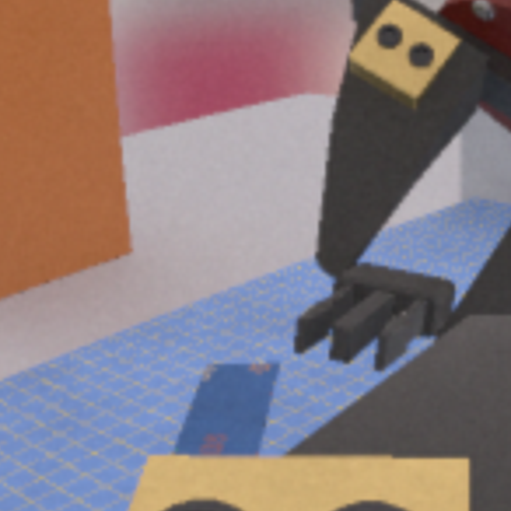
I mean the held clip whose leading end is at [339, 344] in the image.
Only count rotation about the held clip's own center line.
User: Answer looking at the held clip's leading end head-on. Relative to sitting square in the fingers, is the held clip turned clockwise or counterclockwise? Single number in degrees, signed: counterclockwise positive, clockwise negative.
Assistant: 22

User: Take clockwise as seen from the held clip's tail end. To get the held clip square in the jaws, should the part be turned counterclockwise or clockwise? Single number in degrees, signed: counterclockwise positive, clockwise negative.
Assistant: 22
